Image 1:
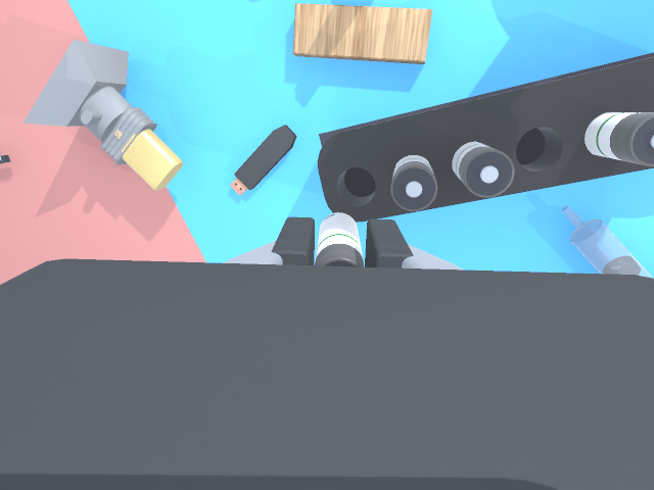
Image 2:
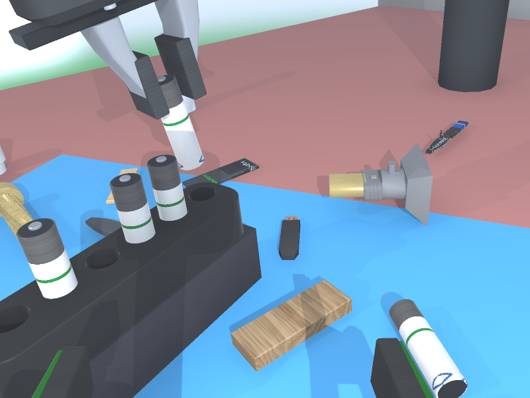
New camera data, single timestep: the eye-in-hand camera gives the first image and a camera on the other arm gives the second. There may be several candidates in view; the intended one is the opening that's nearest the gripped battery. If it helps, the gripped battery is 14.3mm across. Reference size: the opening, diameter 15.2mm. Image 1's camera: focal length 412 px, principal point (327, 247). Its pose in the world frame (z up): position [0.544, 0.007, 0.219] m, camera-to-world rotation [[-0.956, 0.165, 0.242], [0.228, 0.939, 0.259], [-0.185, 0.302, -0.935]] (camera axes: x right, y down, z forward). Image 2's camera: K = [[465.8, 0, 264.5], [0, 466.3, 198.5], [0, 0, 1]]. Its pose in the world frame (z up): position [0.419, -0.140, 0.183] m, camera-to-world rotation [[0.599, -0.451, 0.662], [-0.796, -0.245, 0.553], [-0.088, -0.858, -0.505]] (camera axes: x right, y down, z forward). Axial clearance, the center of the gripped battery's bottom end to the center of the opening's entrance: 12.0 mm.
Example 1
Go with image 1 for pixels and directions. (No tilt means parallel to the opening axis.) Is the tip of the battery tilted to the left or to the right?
The tip is tilted to the left.
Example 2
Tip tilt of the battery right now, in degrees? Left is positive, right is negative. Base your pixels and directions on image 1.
+9°
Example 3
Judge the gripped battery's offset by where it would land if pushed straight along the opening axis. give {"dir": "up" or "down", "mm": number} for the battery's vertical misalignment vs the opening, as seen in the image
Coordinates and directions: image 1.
{"dir": "down", "mm": 14.5}
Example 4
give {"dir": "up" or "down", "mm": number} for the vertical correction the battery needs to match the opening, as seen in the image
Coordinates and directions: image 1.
{"dir": "up", "mm": 14.5}
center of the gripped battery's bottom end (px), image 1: (338, 230)
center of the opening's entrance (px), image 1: (356, 187)
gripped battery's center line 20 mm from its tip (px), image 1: (338, 247)
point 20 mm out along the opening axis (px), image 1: (349, 196)
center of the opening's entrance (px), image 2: (202, 193)
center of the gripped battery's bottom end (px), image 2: (192, 163)
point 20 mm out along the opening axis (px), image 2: (196, 161)
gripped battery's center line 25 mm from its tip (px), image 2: (177, 124)
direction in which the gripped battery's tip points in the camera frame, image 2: [0.22, 0.79, 0.58]
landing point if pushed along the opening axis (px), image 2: (195, 182)
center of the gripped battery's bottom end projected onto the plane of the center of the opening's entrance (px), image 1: (343, 223)
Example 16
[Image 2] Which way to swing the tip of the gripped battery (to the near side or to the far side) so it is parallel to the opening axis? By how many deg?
4° to the near side
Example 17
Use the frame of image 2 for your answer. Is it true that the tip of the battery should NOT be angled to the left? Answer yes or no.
no
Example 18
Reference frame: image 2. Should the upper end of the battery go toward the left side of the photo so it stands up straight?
No
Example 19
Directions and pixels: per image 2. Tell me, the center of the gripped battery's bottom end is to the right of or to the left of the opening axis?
left
